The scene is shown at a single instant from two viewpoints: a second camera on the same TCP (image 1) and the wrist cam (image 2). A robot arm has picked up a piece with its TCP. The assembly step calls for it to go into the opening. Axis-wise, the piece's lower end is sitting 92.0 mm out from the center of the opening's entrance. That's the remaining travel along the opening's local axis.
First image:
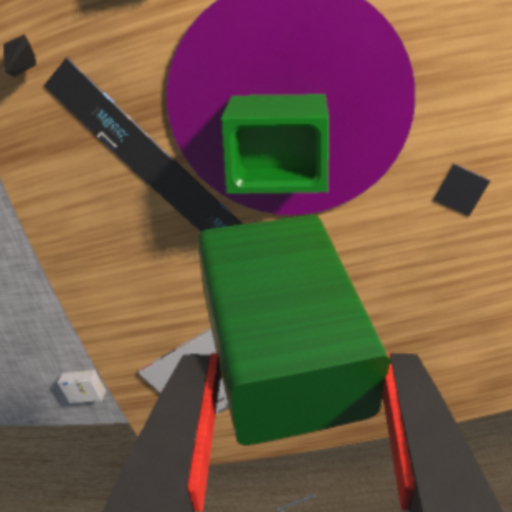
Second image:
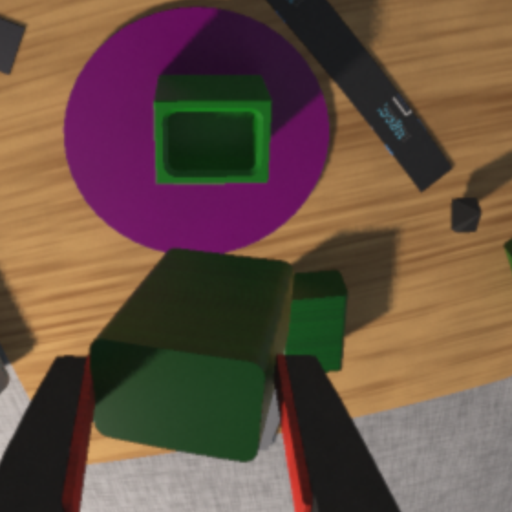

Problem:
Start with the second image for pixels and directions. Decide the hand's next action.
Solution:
Tilt the piece's tail end 14° right and 12° away from the camera, pivoting on its leading end. Move the piece 5.9 mm toward the camera. Then push it straight in.
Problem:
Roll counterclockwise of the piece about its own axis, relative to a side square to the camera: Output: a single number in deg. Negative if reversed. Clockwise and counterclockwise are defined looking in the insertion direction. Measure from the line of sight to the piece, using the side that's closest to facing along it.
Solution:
21
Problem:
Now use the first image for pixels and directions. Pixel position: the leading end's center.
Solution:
(261, 256)
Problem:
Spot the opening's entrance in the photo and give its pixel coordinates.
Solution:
(275, 156)
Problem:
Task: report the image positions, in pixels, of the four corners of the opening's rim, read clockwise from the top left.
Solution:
(233, 129), (316, 128), (316, 182), (236, 183)
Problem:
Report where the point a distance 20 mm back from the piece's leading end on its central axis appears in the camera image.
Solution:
(278, 308)
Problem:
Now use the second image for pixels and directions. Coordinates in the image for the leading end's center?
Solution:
(226, 296)
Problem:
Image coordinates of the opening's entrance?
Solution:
(212, 143)
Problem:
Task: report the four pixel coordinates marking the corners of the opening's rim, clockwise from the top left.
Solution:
(167, 113), (258, 113), (256, 172), (168, 172)
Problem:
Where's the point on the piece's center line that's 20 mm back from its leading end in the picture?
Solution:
(208, 332)
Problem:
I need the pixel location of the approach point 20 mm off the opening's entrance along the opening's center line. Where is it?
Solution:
(214, 163)
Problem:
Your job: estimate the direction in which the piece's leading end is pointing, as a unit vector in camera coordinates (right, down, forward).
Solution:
[0.21, -0.30, 0.93]
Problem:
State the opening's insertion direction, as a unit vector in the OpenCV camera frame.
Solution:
[-0.05, -0.47, 0.88]
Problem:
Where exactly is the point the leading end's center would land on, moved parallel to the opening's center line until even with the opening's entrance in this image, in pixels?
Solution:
(213, 157)
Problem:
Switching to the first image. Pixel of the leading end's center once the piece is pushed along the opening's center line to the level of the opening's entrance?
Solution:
(275, 143)
